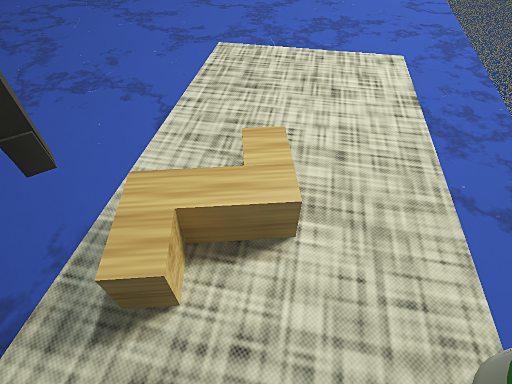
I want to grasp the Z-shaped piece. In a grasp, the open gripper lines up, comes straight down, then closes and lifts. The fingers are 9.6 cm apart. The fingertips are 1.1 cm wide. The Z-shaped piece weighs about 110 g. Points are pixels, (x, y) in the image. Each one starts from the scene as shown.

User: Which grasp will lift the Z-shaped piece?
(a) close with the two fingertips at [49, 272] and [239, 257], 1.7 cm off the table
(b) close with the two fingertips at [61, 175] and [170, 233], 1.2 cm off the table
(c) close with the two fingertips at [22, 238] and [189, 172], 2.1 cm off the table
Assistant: (a)

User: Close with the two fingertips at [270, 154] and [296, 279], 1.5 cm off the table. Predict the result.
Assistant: A finger hits the Z-shaped piece on the way in.

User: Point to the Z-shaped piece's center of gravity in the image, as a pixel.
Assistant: [215, 205]

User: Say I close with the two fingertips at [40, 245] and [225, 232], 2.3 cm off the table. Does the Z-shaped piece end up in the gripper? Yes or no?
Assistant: Yes

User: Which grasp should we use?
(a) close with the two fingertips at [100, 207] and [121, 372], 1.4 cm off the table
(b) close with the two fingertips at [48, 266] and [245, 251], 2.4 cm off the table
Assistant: (b)

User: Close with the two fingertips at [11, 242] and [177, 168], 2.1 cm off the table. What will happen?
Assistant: A finger catches its edge, and pushes it aside.
